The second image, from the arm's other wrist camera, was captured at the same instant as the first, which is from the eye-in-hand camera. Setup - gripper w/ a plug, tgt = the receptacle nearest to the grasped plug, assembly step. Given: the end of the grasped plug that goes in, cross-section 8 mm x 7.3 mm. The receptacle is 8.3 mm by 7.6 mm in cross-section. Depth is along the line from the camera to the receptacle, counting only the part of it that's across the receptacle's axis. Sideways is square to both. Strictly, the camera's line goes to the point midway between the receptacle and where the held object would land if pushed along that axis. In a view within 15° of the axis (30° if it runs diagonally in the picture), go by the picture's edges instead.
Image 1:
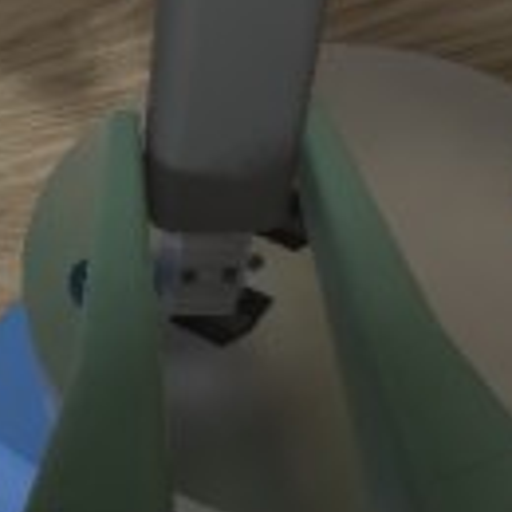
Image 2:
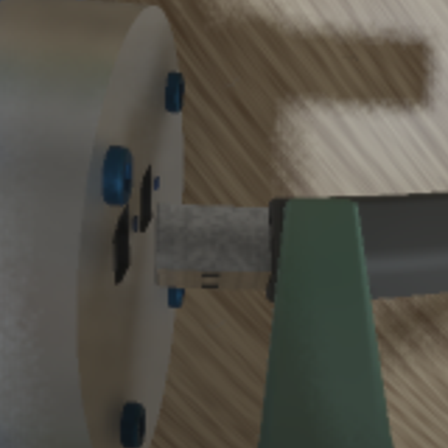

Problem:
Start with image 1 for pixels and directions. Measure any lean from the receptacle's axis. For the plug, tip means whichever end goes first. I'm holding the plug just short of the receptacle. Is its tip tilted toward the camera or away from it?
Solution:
Toward the camera.

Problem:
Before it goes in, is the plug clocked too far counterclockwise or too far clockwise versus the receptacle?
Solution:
counterclockwise

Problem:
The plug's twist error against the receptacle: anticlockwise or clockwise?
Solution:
The twist error is anticlockwise.

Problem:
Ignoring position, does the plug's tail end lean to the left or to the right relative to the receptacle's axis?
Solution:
Right

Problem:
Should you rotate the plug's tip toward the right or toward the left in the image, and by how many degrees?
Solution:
Toward the right, 6°

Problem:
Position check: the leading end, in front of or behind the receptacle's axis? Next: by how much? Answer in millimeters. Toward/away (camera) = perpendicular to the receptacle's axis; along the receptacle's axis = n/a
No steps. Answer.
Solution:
In front, 0.5 mm

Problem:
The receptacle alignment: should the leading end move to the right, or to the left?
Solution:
Right
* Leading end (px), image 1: (198, 287)
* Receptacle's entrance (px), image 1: (217, 307)
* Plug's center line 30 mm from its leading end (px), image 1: (235, 24)
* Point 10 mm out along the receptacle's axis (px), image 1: (218, 246)
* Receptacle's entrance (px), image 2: (121, 247)
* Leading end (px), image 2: (156, 247)
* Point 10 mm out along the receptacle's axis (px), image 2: (212, 257)
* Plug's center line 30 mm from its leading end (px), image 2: (428, 244)
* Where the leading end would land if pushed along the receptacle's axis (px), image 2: (118, 243)
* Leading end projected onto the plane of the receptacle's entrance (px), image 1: (198, 311)

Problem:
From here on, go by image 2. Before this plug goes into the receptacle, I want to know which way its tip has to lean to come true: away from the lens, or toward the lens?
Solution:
Away from the lens
